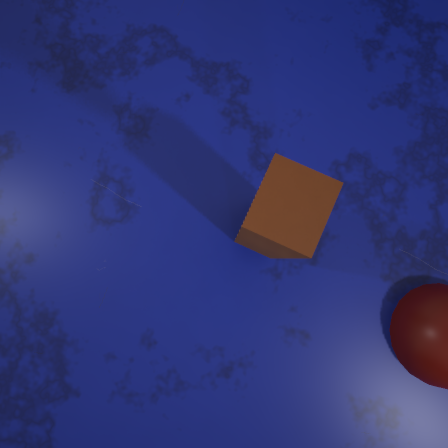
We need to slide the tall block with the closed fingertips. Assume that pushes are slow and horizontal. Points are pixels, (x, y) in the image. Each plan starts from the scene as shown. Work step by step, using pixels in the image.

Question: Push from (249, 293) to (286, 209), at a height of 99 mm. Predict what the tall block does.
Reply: Center of mass: (272, 221)
The push is 99 mm up, and the edge of the base is 17 mm past the center of mass.
Tipping takes table friction over about 0.2, and most tables have more.
Answer: It starts to tip over.

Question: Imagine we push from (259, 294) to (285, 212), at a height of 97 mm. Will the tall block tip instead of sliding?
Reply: Center of mass: (272, 221)
The push is 97 mm up, and the edge of the base is 17 mm past the center of mass.
Tipping takes table friction over about 0.2, and most tables have more.
Answer: Yes.
